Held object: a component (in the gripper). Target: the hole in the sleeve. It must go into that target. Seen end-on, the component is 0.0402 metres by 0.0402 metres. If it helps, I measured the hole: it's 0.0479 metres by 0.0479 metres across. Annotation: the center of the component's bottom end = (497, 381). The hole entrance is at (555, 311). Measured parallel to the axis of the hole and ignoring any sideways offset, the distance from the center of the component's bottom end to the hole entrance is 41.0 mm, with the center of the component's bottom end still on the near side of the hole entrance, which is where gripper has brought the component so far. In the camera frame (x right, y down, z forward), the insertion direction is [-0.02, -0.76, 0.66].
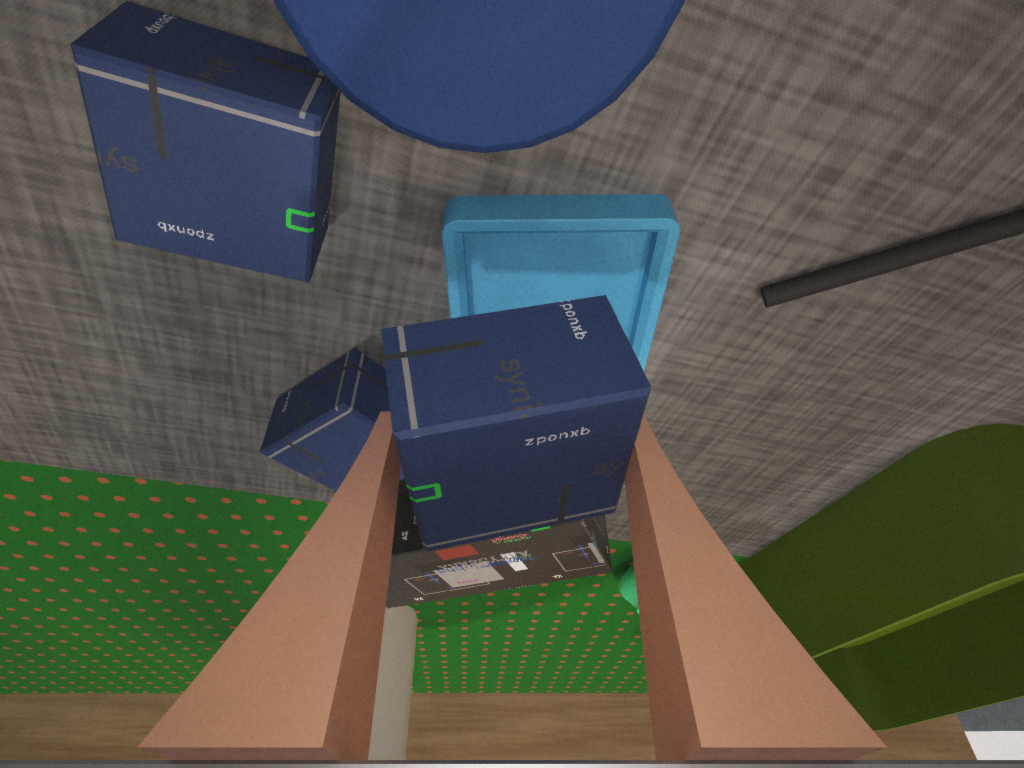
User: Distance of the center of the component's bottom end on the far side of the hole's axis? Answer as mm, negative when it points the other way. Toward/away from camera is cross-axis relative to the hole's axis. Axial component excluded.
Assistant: -19.0
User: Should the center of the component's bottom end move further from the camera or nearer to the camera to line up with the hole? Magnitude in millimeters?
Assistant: further, 19.0 mm
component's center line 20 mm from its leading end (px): (520, 464)
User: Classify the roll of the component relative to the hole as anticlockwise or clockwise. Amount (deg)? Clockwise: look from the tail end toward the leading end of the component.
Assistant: 0°
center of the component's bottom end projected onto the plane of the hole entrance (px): (497, 258)
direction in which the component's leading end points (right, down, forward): [-0.22, -0.75, 0.63]
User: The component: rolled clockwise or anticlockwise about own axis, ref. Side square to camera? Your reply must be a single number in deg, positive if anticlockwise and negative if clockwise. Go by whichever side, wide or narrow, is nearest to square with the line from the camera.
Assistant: -9
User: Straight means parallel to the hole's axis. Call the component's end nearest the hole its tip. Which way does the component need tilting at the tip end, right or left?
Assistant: Right
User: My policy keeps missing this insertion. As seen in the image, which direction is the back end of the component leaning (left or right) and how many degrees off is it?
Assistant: Right, 12 degrees
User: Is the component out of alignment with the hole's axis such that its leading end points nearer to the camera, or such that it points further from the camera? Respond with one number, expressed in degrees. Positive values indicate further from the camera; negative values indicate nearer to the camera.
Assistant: -1
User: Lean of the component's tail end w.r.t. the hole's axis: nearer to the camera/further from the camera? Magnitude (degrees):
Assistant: further, 1°
